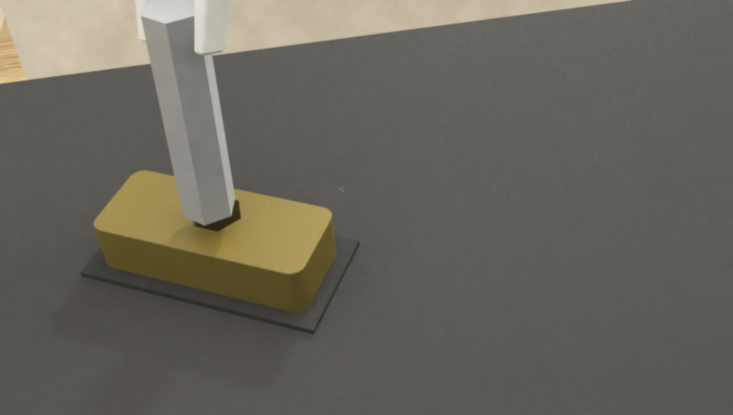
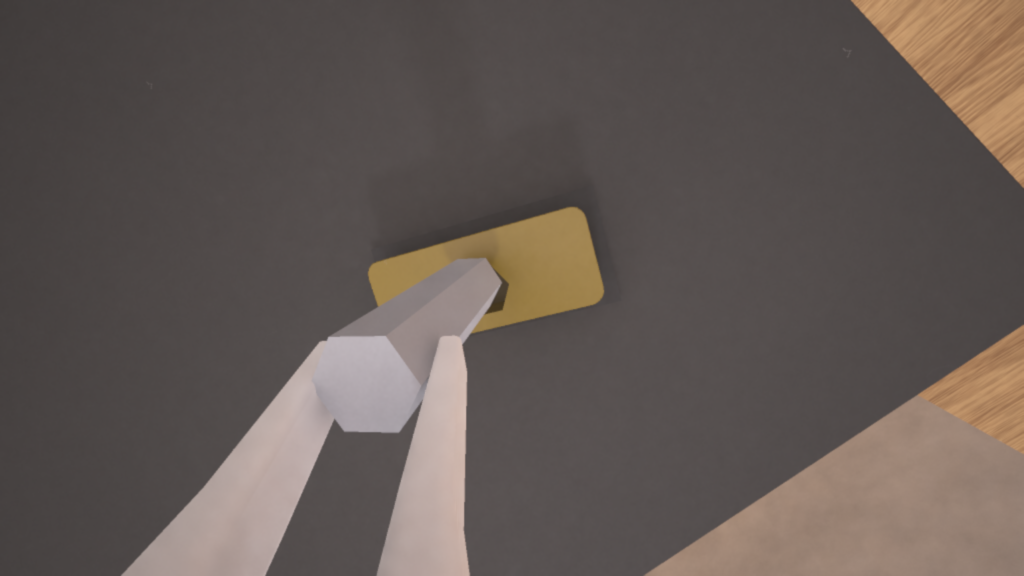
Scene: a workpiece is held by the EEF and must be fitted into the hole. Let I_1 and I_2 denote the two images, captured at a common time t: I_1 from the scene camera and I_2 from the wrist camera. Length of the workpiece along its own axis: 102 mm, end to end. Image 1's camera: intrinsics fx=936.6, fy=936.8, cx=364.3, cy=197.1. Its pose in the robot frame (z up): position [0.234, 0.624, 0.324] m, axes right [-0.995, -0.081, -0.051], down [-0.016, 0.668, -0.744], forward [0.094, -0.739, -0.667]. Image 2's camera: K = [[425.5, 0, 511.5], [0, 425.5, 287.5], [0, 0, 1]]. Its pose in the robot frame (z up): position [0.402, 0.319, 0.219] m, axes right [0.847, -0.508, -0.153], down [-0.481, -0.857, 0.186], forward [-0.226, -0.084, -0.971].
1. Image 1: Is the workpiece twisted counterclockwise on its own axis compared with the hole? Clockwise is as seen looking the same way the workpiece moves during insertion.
no
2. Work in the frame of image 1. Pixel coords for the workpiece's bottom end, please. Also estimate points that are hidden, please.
(209, 207)
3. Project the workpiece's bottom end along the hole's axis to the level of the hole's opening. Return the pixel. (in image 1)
(212, 221)
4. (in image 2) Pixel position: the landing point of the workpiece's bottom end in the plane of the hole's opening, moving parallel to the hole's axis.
(478, 279)
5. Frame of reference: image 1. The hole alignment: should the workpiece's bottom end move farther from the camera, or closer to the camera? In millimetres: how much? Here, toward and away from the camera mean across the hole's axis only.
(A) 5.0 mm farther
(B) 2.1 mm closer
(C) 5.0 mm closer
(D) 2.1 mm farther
A
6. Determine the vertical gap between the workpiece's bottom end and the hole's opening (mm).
8.9
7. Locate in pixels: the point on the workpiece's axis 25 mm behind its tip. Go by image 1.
(201, 164)
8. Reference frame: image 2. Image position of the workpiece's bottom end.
(473, 283)
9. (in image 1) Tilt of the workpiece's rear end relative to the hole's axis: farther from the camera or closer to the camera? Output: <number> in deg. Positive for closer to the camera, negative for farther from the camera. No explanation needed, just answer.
-2.0
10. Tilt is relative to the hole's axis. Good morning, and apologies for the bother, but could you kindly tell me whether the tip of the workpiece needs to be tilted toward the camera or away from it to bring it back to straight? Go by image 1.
Away
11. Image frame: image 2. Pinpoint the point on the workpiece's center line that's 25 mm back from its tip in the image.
(458, 296)
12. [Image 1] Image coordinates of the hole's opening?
(216, 213)
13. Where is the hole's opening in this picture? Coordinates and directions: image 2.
(483, 290)
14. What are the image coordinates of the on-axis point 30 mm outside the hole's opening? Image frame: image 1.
(205, 164)
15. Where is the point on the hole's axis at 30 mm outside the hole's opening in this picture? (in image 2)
(466, 305)
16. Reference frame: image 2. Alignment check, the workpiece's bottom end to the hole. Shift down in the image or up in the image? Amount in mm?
5.1 mm down
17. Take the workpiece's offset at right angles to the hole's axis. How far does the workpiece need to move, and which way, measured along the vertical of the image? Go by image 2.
5.1 mm toward the bottom
